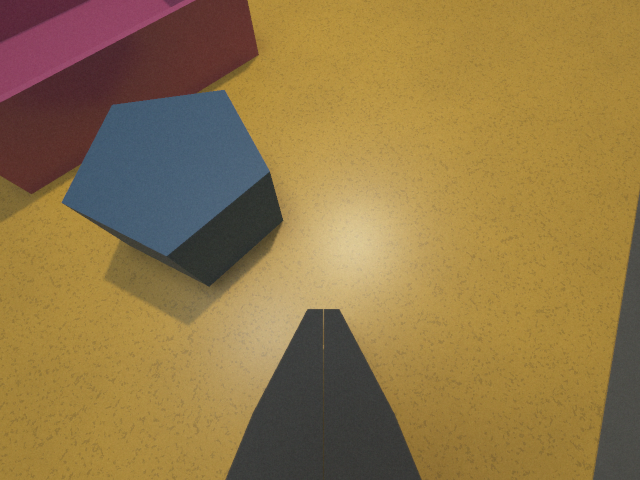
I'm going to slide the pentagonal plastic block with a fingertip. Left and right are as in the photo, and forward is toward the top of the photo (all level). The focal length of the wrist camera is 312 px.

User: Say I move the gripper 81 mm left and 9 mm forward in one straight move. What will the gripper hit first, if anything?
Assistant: Nothing

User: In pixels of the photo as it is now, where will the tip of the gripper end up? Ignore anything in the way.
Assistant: [121, 295]

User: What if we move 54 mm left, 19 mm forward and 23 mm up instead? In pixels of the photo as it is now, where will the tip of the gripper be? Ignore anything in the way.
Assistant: [166, 253]

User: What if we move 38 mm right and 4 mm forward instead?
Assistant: [420, 309]
